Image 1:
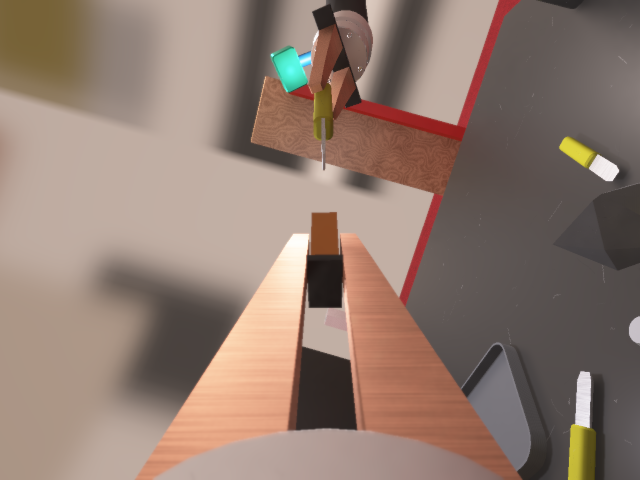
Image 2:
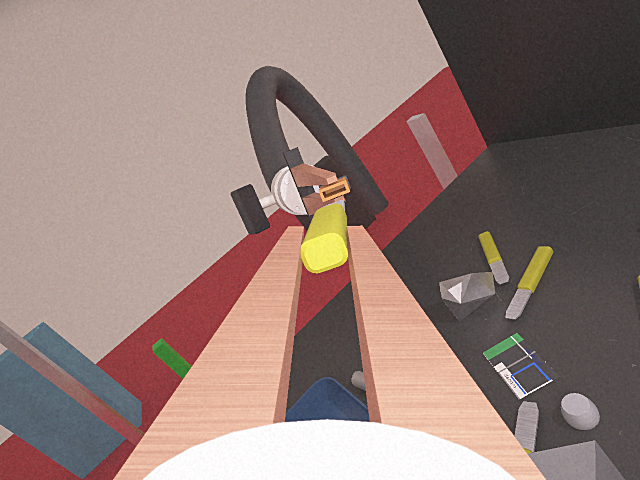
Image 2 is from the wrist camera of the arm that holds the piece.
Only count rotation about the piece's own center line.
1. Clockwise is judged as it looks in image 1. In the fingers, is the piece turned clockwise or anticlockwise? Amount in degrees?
20.7° clockwise

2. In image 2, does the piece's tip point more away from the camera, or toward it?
Away

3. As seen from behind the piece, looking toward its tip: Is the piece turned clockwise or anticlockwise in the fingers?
Anticlockwise
